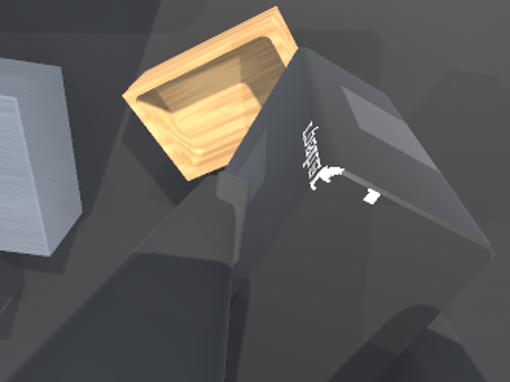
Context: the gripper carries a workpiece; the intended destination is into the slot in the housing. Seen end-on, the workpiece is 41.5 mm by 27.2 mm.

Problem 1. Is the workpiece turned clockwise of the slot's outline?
No.
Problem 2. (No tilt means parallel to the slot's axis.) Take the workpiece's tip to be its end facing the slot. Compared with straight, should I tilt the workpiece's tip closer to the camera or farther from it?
Closer to the camera.
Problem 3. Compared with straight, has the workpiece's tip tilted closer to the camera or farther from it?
Farther from the camera.
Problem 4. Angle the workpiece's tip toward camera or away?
toward
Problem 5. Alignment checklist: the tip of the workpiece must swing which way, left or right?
right
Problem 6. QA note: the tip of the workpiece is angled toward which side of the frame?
Left
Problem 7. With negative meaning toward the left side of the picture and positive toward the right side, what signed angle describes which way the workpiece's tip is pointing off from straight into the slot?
-3.9°
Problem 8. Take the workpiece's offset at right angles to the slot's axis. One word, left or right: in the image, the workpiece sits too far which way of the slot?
right
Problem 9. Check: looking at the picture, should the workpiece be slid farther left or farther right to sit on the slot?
Farther left
